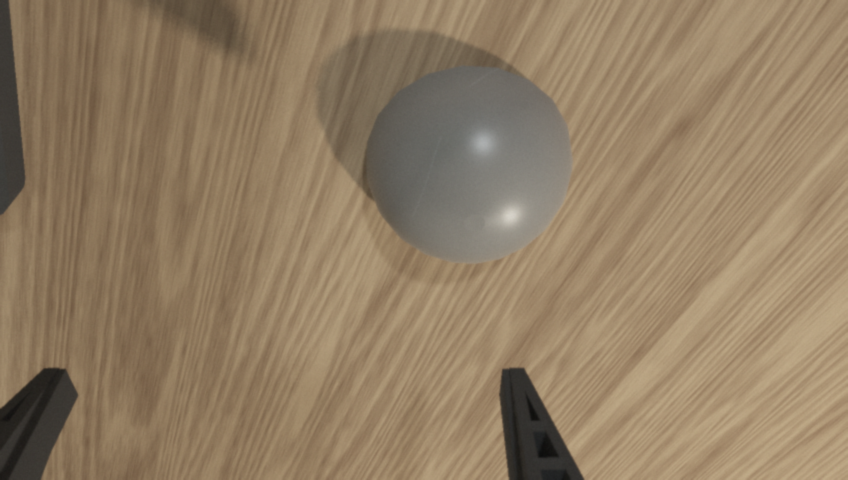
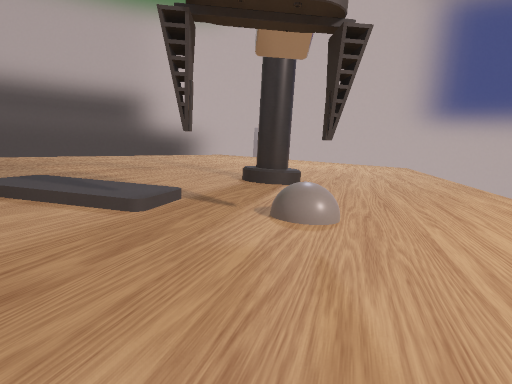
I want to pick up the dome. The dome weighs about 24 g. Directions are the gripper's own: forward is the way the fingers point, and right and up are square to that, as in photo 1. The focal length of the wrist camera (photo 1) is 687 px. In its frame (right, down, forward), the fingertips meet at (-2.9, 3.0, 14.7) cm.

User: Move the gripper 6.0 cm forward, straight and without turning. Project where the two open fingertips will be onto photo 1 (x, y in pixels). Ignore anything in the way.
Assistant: (156, 214) and (480, 214)

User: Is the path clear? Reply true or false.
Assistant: false
